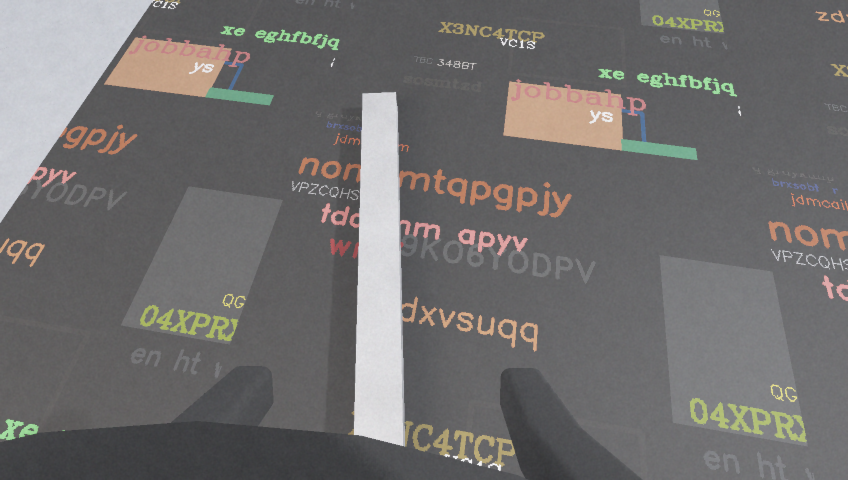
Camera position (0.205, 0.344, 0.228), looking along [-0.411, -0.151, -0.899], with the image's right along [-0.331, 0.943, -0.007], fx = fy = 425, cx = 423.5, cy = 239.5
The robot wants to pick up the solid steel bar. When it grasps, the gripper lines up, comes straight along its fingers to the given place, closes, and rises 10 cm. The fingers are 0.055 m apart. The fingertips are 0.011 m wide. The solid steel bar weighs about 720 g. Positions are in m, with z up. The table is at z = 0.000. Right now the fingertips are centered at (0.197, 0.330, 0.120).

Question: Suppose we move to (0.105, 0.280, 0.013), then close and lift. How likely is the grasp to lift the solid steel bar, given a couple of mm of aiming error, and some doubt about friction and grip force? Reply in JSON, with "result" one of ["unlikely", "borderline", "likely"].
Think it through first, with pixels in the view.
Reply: Open fingertips: (332, 223) and (427, 223)
Their height above the table: 0.013 m
Way in: clear.
The fingers overlap it by 0.011 m from their tips.
Width at the pads: 0.021 m
Once gripped, the pads press on it head-on.
Weight: about 720 g
Center of mass: (380, 253)
The pads can hold that.
Answer: {"result": "likely"}
